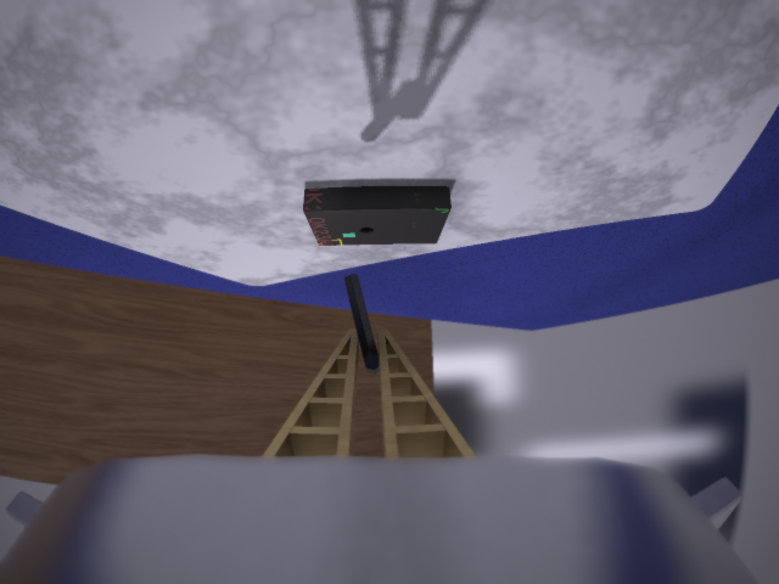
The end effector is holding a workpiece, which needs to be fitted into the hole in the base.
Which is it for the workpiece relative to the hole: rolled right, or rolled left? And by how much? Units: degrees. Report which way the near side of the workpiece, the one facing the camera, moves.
Unclear from this view: somewhere between 28 deg left and 8 deg right. A closer look or another angle would help.
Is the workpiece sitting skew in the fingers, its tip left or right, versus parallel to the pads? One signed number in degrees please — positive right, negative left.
-13
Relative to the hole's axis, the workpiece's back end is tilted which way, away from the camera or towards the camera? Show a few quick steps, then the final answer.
If it were straight, the workpiece would be seen about 74° from end-on
It's seen about 67° from end-on
Its back end leans 74 - 67 = 7° towards the camera, so its tip points away from the camera
Final answer: towards
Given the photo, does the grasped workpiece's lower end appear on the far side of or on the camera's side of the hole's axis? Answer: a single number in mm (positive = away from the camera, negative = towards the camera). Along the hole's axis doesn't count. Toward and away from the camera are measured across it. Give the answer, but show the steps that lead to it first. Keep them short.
Tip at (351, 277), hole at (366, 230)
Gap along the axis ≈ 30.5 mm
Pushed straight in, it lands at (352, 199)
Its miss has a component of 30.4 px towards the camera
Scale that way ≈ 1.07 px/mm
Offset = 30.4 / 1.07 = 28.4 mm
Final answer: -28.4
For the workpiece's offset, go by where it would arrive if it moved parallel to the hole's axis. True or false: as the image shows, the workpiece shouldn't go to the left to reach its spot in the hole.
True
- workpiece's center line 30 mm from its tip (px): (371, 360)
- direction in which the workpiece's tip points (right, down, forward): [-0.26, -0.91, 0.33]
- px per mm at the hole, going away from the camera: 0.9
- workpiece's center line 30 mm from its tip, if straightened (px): (351, 364)
